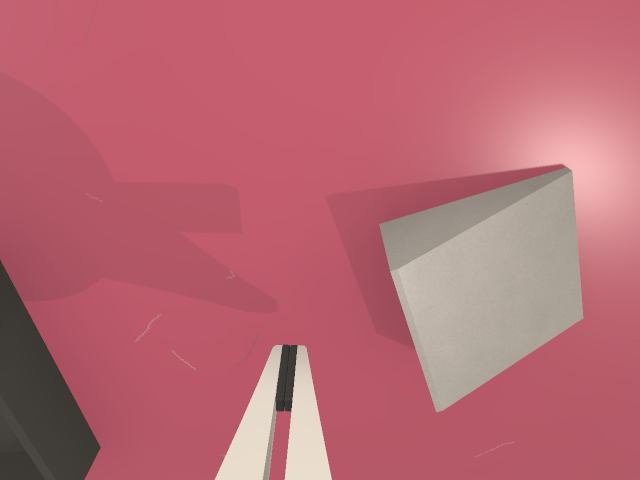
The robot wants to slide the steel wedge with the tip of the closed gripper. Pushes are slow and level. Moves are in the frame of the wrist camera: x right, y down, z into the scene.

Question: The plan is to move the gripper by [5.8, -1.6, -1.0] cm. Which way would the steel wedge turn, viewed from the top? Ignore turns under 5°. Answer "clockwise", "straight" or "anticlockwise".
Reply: straight

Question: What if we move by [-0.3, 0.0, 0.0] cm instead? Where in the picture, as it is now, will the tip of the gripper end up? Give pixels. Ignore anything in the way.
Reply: [281, 350]

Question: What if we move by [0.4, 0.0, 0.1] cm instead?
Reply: [301, 348]

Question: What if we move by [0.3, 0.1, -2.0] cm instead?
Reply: [294, 372]
